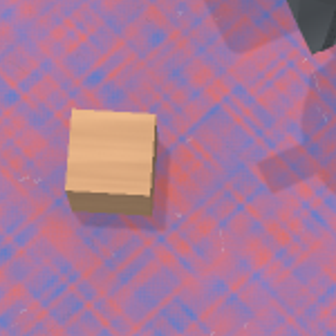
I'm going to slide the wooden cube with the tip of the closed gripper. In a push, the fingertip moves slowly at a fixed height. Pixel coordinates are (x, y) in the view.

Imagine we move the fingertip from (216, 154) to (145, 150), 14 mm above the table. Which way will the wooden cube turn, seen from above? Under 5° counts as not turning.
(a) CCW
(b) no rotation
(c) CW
a
